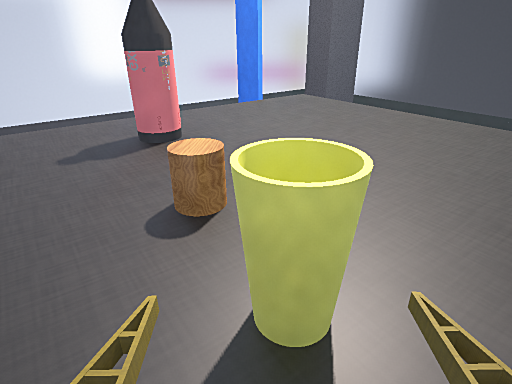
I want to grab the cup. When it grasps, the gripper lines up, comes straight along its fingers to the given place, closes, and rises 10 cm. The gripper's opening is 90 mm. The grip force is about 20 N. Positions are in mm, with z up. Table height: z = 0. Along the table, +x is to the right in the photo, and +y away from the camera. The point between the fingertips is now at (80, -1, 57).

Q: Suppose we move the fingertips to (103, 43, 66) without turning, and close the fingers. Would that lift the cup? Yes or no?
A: Yes

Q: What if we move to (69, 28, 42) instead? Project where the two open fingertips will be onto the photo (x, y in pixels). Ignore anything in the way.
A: (156, 280) and (352, 277)

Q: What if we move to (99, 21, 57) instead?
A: (219, 263) and (433, 260)

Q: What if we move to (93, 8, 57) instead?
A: (199, 284) and (433, 281)

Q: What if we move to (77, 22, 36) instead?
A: (172, 299) and (372, 296)
